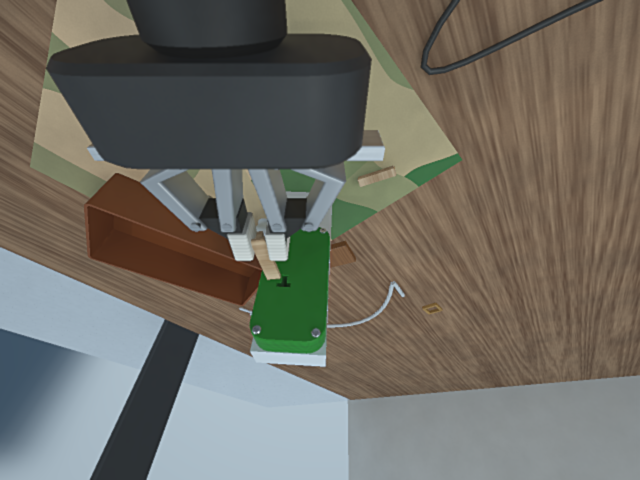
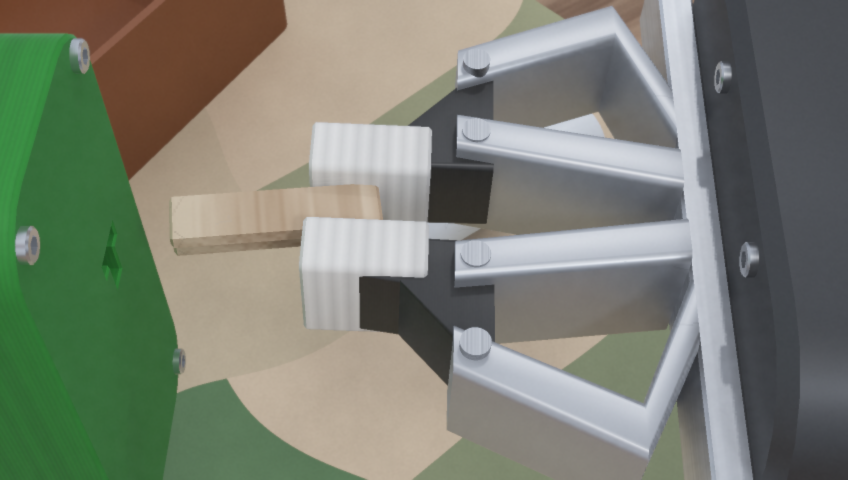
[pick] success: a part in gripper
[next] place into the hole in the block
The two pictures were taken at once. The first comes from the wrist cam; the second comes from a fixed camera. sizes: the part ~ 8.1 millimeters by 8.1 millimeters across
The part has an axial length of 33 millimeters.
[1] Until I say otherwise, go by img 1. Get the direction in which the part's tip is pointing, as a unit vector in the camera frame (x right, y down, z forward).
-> [0.16, 0.72, 0.68]

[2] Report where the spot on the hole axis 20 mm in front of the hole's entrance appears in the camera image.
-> (280, 261)

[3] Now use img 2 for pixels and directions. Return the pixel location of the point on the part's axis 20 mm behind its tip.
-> (299, 223)

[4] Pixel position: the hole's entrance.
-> (113, 261)

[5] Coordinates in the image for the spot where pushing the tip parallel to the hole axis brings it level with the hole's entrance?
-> (117, 232)

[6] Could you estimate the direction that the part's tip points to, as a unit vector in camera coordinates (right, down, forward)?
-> [-0.99, 0.08, -0.12]

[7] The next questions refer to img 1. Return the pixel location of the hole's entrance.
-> (284, 280)

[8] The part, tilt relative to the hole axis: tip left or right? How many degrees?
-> right, 7 degrees

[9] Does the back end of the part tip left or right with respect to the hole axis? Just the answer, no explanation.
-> left

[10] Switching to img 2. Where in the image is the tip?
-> (171, 233)

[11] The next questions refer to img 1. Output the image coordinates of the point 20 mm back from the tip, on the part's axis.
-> (265, 252)

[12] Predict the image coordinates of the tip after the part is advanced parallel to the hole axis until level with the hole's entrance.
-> (276, 281)

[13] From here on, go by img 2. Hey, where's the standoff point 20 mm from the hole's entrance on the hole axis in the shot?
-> (242, 262)

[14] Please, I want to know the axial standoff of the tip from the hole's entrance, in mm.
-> 8.5 mm

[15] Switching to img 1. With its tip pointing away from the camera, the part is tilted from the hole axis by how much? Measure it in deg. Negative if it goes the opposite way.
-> -7

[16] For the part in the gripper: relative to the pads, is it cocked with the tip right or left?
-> right

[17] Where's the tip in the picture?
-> (274, 274)
